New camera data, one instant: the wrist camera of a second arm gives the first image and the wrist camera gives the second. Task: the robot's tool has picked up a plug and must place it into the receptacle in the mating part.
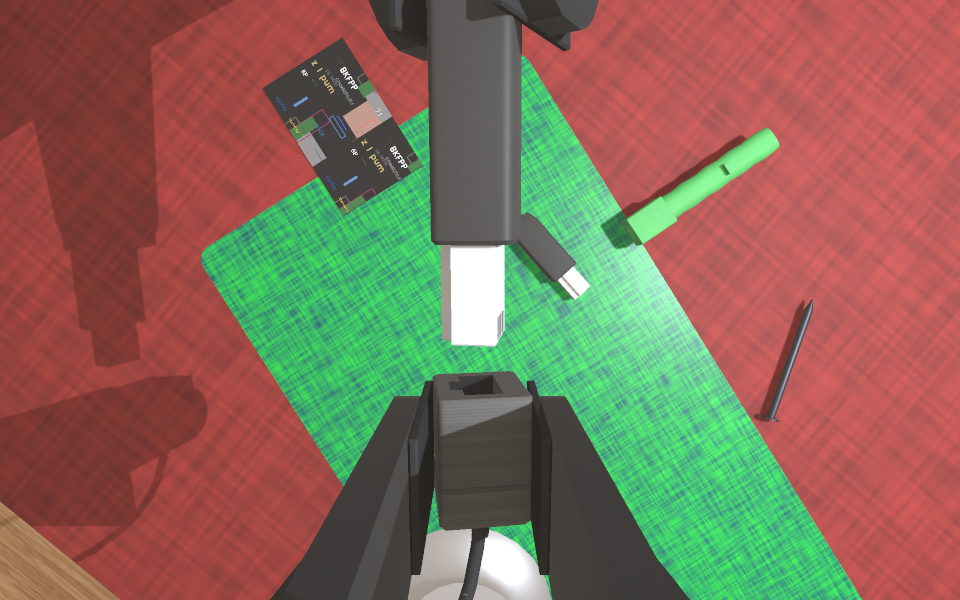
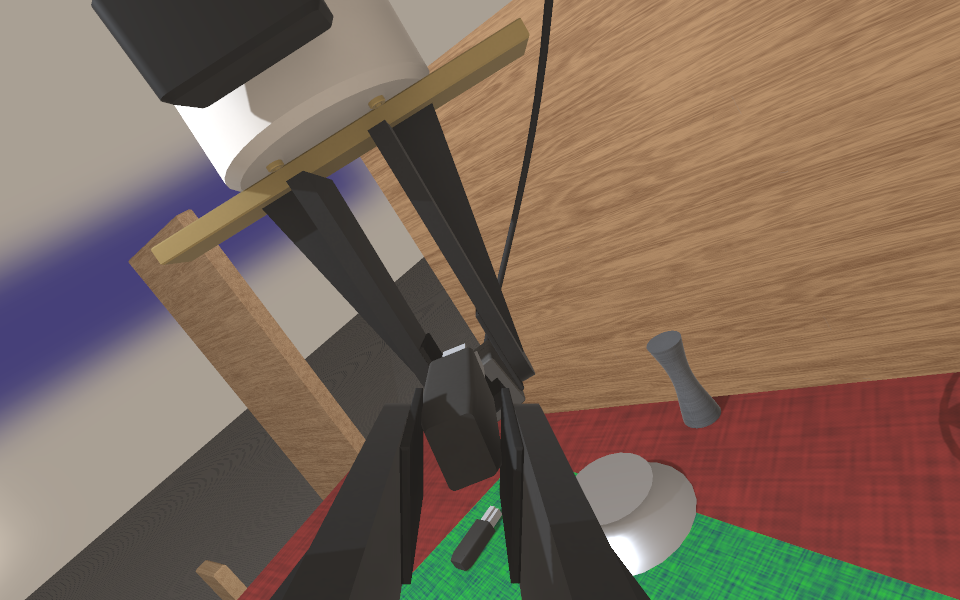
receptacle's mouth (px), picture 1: [479, 384]
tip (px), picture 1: [479, 338]
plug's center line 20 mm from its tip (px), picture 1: [478, 209]
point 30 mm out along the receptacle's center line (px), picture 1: [478, 223]
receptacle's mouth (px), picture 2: [488, 395]
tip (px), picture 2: [462, 366]
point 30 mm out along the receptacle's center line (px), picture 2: [493, 435]
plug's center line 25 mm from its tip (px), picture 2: [461, 396]
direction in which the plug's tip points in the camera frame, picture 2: [-0.03, -0.17, 0.99]
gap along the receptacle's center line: 12.1 mm
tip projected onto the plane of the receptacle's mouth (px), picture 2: [462, 354]
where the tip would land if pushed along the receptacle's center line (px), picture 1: [480, 412]
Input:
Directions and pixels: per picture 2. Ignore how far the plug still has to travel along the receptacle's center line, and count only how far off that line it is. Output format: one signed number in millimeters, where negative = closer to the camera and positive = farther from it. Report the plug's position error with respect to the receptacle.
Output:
-13.4
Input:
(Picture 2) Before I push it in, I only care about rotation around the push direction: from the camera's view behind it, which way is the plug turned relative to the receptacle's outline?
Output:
Clockwise
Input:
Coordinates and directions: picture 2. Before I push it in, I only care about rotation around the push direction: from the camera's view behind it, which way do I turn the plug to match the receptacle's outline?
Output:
Counterclockwise
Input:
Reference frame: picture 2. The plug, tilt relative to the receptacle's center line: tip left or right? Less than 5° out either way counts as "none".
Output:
none
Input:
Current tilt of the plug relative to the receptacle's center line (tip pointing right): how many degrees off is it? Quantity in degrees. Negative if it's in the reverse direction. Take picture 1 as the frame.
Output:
0
